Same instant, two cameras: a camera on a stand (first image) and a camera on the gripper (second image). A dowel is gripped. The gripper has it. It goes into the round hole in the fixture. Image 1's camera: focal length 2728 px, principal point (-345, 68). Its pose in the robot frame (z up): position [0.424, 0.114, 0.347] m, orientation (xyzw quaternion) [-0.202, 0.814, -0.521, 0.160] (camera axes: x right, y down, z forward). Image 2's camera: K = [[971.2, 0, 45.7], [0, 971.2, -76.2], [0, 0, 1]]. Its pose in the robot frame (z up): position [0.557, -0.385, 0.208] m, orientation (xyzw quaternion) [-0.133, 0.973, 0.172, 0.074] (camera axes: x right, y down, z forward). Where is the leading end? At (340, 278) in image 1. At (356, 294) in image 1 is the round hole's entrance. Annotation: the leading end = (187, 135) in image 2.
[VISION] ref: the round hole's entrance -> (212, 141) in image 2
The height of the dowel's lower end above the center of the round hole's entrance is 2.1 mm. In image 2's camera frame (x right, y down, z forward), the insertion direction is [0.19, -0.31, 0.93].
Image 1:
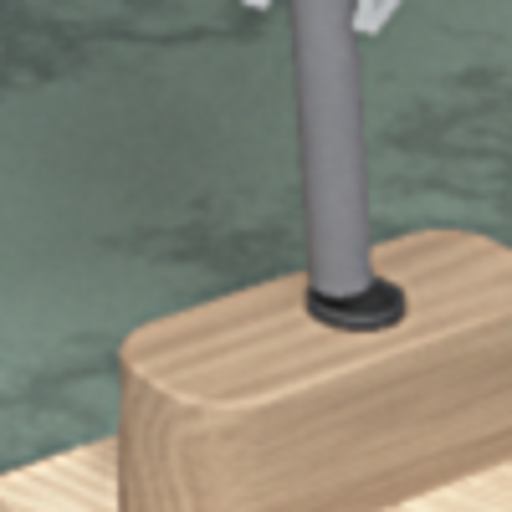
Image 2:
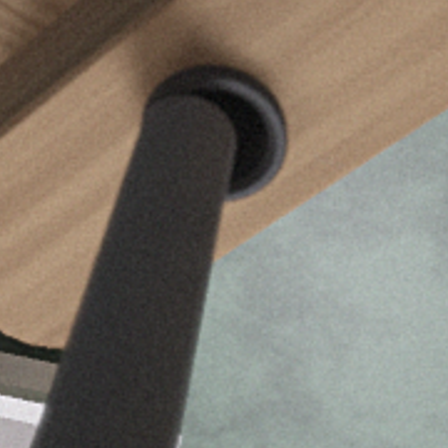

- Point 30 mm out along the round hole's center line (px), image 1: (365, 145)
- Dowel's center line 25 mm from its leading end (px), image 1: (332, 161)
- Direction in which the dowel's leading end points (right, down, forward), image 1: [0.17, 0.87, 0.46]
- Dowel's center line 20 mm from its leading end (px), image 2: (157, 249)
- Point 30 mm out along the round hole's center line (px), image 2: (203, 307)
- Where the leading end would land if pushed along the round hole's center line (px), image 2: (188, 127)
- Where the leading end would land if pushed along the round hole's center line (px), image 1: (340, 288)

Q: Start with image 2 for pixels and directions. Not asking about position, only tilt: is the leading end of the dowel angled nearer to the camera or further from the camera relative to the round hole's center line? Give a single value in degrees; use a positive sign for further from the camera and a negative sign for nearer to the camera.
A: -5

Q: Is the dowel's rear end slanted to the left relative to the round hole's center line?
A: Yes

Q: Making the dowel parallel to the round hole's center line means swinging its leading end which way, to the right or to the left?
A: Left

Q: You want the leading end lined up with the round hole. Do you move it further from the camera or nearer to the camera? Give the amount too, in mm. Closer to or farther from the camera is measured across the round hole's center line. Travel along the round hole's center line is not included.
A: 1.6 mm further

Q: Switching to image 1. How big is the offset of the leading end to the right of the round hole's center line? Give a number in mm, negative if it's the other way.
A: -3.0
